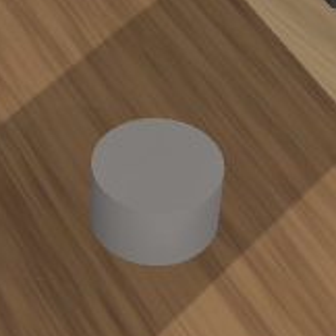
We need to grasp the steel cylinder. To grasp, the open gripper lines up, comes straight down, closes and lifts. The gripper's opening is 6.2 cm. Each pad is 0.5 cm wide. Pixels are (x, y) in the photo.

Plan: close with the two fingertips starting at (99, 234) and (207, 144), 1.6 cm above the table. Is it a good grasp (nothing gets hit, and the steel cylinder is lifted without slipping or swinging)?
Yes.
